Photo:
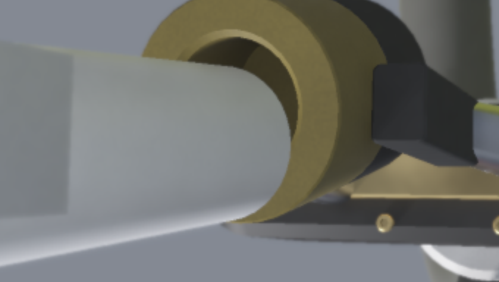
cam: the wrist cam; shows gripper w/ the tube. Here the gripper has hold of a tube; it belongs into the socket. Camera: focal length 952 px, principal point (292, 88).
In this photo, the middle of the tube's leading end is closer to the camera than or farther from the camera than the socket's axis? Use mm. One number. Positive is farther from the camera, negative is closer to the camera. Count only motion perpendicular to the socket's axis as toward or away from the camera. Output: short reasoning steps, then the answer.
Tip at (220, 143), socket at (230, 107)
Gap along the axis ≈ 19.1 mm
Pushed straight in, it lands at (277, 128)
Its miss has a component of 40.8 px closer to the camera
Scale that way ≈ 5.45 px/mm
Offset = 40.8 / 5.45 = 7.5 mm
=> -7.5
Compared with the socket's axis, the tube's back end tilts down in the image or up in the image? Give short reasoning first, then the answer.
Tip at (220, 143)
30 mm back along its center line: (93, 148)
If it were straight, that would be at (95, 176)
The difference has a component of 27.4 px up in the image
At about 8.73 px/mm, that's 27.4 / 8.73 = 3.1 mm
Its back end leans asin(3.1 / 30) = 6° that way, so its tip points down in the image
=> Up
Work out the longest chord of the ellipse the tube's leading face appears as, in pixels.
154
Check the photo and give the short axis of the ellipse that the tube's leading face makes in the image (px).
134
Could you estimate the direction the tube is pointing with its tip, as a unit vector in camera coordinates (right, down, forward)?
[0.42, 0.03, 0.91]
